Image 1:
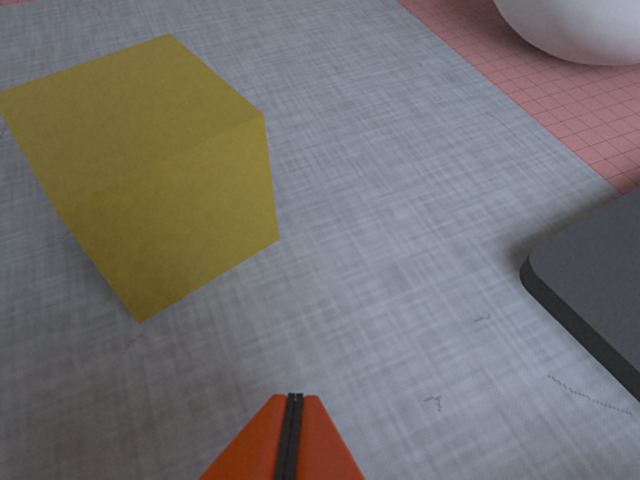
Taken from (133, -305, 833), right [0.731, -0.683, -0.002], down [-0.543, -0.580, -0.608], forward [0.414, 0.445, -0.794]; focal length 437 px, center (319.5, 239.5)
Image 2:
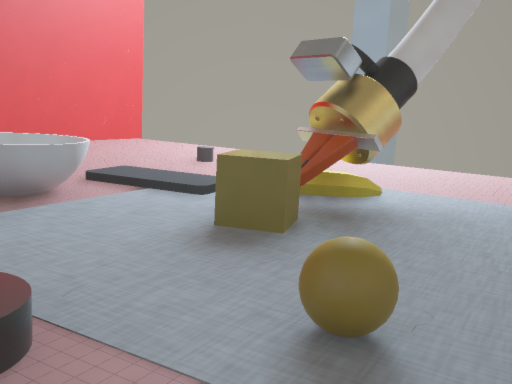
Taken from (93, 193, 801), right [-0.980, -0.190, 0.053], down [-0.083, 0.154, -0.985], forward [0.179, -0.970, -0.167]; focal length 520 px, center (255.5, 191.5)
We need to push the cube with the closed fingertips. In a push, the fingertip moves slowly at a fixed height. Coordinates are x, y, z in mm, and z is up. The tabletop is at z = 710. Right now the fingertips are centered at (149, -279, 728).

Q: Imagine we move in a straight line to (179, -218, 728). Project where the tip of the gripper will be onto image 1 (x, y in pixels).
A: (242, 202)

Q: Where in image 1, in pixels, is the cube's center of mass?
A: (154, 177)

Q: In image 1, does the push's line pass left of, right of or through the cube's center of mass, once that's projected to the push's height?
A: Right of it

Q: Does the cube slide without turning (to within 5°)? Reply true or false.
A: false

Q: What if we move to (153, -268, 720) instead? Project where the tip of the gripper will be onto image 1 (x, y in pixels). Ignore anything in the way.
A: (280, 377)

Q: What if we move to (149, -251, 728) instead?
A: (224, 331)
